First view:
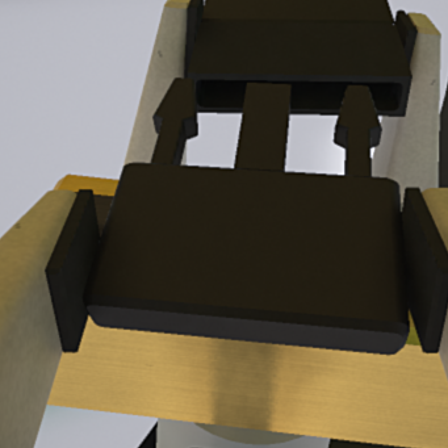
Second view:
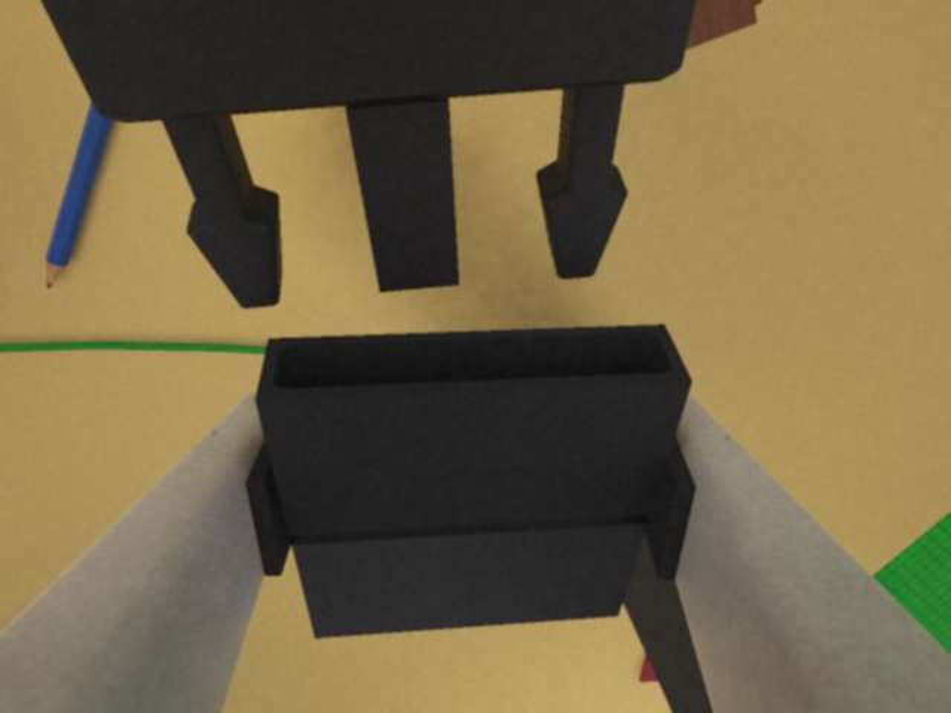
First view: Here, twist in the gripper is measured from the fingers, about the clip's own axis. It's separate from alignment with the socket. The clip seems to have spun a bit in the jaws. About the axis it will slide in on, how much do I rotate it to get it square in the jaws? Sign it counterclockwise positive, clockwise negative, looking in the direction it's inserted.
-1.9°

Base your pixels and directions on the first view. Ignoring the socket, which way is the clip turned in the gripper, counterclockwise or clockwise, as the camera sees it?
It's turned counterclockwise in the gripper.

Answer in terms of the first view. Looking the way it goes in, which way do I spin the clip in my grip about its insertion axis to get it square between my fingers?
Clockwise

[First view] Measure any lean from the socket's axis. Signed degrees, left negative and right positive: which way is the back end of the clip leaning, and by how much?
-4.1°

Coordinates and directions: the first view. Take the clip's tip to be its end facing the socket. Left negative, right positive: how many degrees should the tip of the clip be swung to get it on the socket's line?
-4.1°

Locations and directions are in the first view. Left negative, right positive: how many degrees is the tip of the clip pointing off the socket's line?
4.1°

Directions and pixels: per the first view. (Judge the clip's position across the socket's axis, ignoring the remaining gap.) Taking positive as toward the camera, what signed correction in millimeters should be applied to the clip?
-5 mm

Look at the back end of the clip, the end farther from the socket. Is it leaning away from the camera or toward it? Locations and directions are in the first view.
Away

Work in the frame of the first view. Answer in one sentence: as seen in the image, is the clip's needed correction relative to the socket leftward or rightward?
Its needed correction is rightward.

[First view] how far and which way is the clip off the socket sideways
5 mm left
